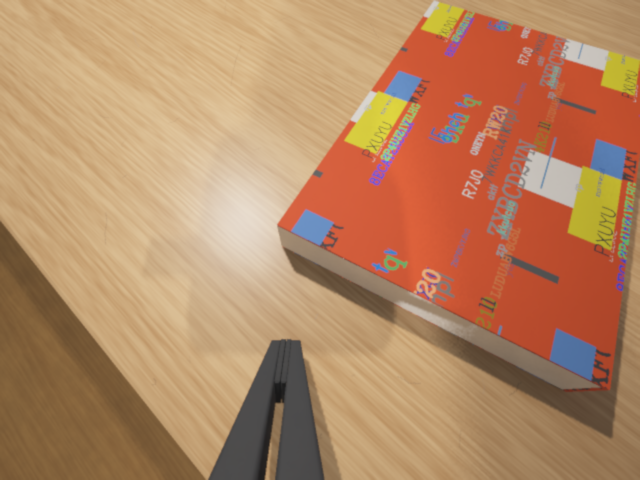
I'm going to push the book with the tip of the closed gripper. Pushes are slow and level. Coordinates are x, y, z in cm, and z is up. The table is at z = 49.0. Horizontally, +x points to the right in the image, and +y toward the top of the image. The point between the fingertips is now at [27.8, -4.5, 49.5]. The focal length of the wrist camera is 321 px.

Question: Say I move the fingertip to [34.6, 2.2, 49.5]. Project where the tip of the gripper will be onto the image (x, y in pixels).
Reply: [430, 206]

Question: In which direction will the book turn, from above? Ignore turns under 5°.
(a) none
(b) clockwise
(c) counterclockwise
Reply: a

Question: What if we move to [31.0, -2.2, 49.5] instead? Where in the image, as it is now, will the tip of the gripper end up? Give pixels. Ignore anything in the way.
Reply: [364, 293]
